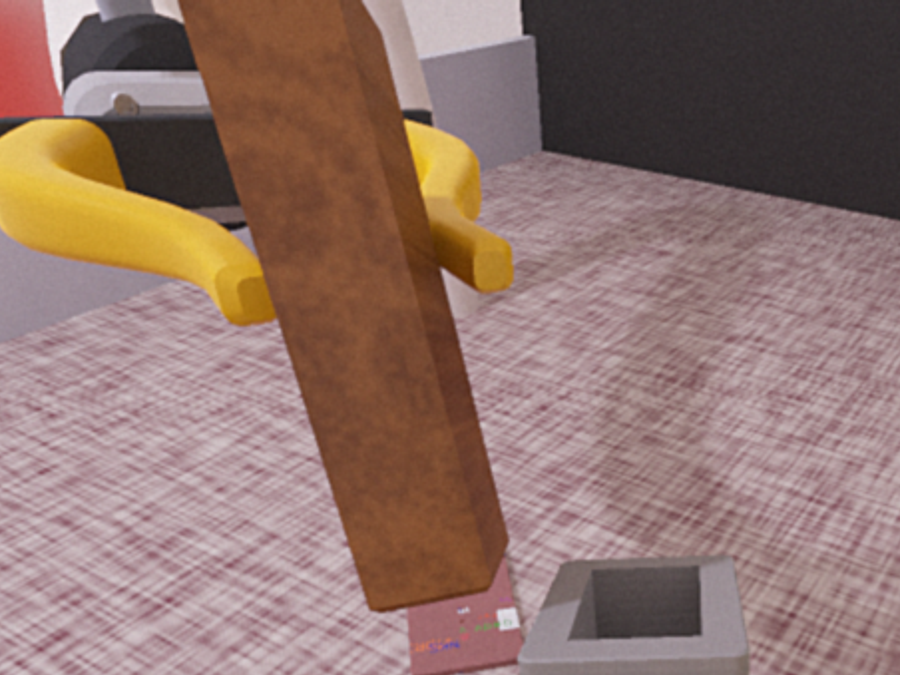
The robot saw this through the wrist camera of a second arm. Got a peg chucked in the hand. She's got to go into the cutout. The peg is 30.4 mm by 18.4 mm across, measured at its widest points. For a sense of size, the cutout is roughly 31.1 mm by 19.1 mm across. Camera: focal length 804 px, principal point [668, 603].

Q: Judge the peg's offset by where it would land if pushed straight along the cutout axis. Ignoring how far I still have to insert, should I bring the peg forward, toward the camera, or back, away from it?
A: I should bring it forward.
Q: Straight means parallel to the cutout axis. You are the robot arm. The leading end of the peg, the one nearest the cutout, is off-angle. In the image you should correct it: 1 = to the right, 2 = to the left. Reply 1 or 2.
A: 2
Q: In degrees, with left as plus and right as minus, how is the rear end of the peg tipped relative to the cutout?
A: +7°
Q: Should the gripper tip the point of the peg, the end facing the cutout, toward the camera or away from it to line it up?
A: Away from it
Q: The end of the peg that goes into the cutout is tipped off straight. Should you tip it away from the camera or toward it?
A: away
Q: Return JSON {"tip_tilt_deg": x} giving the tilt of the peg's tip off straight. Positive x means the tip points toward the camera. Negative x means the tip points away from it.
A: {"tip_tilt_deg": 5}
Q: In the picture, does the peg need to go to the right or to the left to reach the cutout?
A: It needs to go to the right.
